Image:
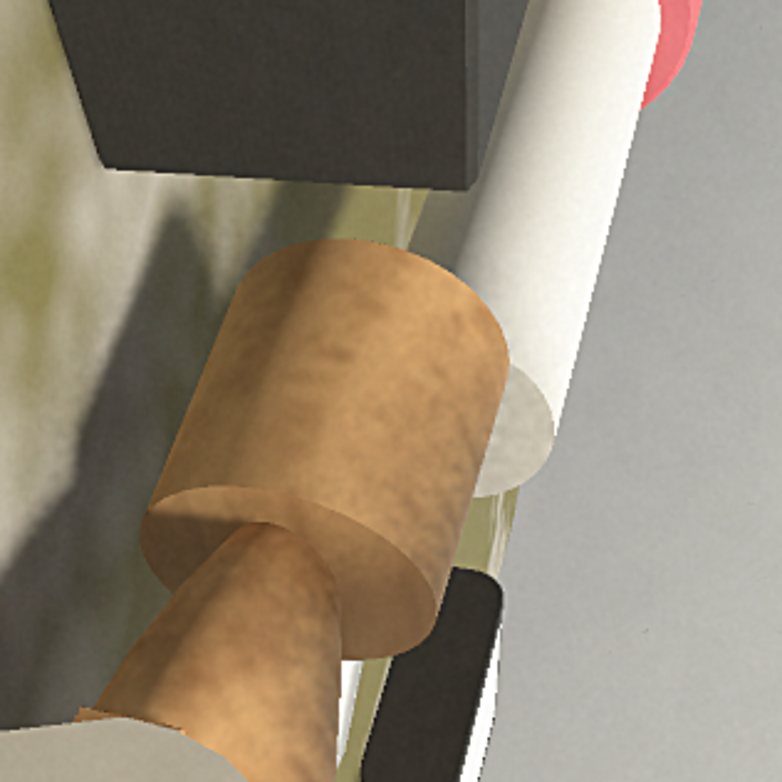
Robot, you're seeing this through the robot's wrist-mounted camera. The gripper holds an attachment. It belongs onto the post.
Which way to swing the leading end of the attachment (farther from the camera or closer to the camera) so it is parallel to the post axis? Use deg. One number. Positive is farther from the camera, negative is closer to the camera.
9

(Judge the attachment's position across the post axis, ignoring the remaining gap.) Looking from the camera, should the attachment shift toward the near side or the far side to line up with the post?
Far side

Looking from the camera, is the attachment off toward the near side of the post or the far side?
Near side

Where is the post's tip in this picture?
(449, 424)

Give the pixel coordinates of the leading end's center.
(367, 344)

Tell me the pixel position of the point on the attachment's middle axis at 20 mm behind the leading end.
(293, 554)

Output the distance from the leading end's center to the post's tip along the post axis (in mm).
4.5

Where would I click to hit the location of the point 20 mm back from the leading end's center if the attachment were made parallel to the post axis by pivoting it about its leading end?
(296, 530)

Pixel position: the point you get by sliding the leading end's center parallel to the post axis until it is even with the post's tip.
(381, 308)

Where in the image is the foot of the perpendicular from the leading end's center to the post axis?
(437, 461)
